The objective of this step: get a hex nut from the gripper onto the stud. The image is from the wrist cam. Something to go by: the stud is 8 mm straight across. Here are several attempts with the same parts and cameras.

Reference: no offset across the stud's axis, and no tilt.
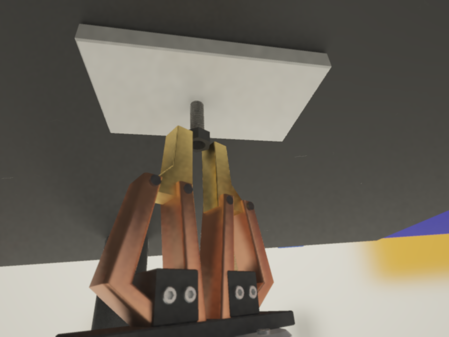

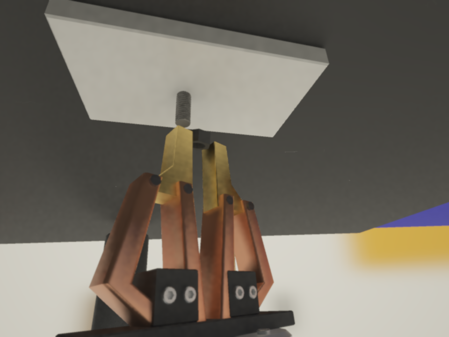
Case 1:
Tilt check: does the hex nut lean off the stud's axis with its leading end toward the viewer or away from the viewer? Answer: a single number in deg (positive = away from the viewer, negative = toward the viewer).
-9

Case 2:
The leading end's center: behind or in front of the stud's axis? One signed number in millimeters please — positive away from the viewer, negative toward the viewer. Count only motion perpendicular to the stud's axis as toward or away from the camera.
6.8

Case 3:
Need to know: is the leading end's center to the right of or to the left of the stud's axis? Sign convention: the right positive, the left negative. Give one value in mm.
8.0
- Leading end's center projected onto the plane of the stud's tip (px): x=198, y=131
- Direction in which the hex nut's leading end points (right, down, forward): [0.03, -0.97, 0.25]

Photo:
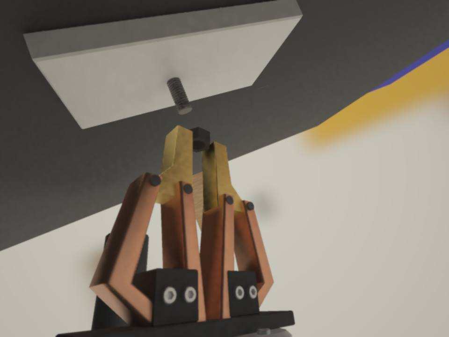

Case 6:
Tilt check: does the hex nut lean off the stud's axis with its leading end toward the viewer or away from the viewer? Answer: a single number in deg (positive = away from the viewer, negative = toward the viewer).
23

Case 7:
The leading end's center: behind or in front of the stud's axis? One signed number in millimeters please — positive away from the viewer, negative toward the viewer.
1.7

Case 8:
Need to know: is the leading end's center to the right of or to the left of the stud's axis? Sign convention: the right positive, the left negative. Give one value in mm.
1.1
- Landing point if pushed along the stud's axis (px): x=187, y=111
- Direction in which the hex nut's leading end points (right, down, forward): [-0.06, -0.89, 0.45]

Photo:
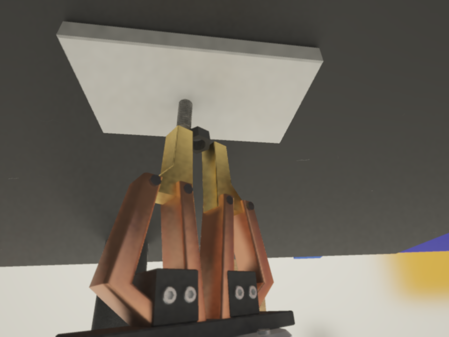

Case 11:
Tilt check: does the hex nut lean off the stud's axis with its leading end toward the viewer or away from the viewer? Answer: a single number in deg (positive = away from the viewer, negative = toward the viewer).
8

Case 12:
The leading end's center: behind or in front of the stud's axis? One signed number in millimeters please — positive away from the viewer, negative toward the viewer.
3.0

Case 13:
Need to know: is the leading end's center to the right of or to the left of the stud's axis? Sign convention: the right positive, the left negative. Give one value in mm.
7.1
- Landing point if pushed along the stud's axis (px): x=196, y=133
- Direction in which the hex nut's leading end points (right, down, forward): [-0.15, -0.81, 0.57]

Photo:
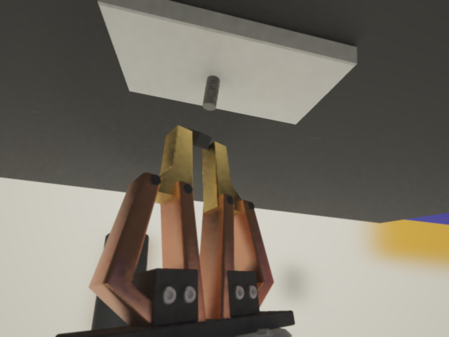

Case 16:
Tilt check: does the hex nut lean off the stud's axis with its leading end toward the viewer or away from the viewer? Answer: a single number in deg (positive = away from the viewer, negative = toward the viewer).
-17

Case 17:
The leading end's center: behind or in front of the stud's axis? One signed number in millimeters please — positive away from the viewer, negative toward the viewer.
-1.5

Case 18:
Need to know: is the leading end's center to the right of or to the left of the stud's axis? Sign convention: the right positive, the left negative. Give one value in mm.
-2.3
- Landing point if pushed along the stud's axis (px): x=205, y=105
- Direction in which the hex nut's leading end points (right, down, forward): [0.35, -0.94, 0.00]

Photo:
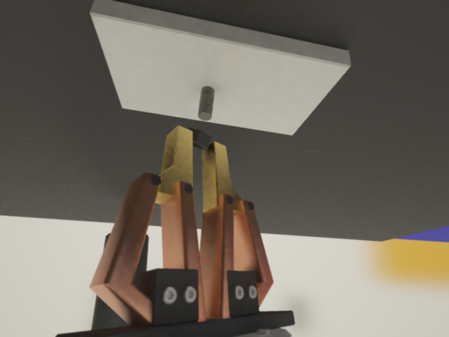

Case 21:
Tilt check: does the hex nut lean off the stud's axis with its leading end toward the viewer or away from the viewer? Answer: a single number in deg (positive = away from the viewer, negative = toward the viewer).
-13

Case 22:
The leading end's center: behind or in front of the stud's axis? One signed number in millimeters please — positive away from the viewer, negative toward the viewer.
1.8

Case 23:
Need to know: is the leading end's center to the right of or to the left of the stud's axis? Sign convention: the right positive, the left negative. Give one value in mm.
-1.2
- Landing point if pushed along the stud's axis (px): x=202, y=118
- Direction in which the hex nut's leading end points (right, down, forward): [0.36, -0.92, 0.18]

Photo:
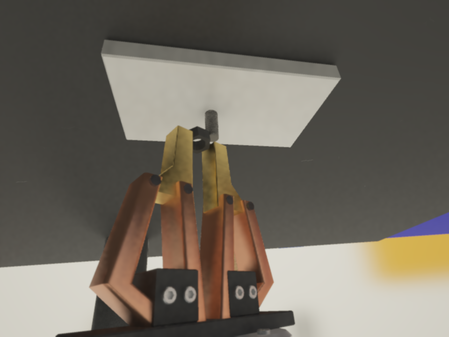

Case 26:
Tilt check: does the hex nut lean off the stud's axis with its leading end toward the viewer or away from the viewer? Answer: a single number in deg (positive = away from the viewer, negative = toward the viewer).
8

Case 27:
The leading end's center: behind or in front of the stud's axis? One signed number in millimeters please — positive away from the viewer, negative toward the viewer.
-6.5

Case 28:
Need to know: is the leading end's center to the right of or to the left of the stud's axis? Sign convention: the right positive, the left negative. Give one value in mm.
-8.9
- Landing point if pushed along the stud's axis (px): x=196, y=132
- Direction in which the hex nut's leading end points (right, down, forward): [-0.19, -0.81, 0.56]

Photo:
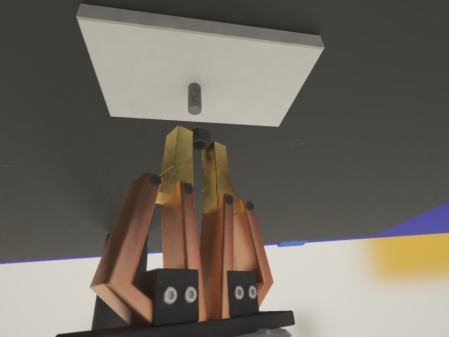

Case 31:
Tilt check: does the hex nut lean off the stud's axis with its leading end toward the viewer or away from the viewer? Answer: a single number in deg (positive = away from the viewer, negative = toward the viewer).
-5

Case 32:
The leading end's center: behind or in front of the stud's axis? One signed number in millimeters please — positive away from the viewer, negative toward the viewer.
1.2

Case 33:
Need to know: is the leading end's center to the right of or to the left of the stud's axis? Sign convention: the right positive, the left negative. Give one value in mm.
0.8
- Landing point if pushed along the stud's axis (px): x=196, y=112
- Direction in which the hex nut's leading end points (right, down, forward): [-0.17, -0.92, 0.35]
